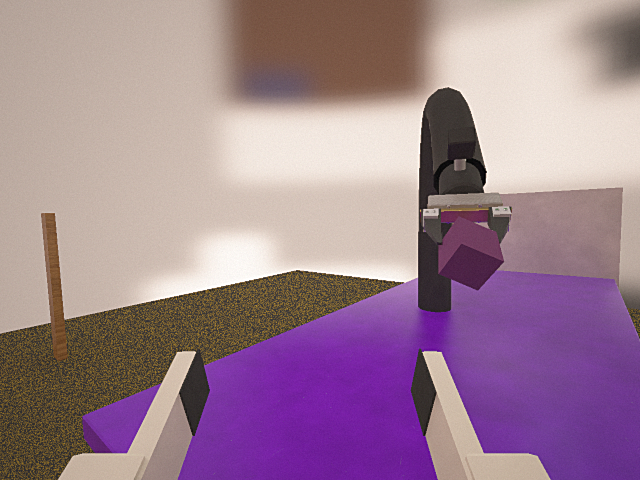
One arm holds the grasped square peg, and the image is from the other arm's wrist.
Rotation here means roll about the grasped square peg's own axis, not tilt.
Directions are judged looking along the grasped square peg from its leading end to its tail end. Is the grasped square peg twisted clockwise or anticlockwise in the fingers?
clockwise
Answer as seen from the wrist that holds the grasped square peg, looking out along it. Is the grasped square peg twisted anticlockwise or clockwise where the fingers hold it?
anticlockwise
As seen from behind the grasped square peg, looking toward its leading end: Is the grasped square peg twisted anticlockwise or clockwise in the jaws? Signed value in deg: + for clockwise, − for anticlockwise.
-28
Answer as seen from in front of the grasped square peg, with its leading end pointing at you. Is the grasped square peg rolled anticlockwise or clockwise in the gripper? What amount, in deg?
clockwise, 28°
